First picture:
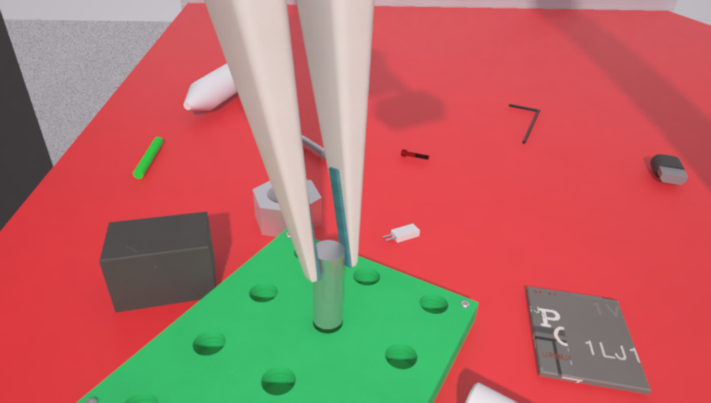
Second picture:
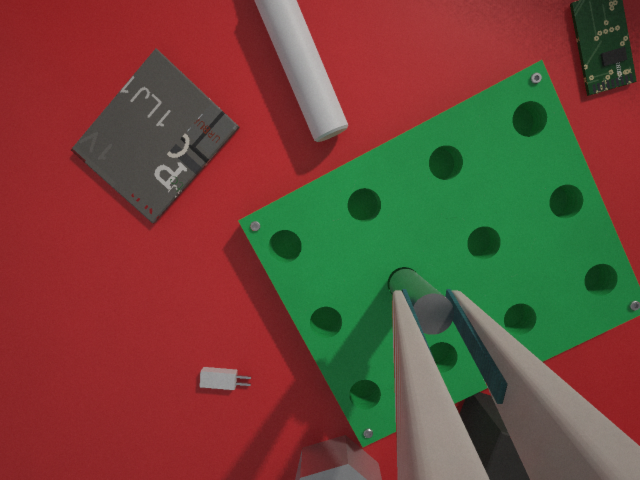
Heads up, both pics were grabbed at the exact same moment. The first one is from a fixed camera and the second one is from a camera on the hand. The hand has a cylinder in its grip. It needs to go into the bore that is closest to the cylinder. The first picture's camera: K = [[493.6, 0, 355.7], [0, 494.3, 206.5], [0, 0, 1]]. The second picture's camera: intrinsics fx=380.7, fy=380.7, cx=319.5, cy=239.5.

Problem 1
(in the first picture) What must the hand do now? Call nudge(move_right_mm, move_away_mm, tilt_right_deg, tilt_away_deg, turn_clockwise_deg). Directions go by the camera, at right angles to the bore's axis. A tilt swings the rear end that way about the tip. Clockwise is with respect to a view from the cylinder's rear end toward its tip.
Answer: nudge(0.1, 0.1, 0, 0, 0)
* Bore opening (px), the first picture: (327, 322)
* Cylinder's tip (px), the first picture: (327, 318)
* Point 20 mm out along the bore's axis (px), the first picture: (328, 290)
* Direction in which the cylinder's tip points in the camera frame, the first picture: [-0.04, 0.83, 0.55]
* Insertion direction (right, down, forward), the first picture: [-0.04, 0.84, 0.55]
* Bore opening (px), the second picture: (403, 283)
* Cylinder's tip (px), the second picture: (405, 284)
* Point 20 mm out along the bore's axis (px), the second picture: (415, 295)
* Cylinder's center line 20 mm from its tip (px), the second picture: (417, 297)
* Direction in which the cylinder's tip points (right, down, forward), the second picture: [0.00, -0.12, 0.99]
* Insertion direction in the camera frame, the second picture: [0.00, -0.12, 0.99]
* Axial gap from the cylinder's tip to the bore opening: 3 mm
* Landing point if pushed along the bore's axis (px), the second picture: (404, 283)
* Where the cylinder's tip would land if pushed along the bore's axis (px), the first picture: (327, 322)
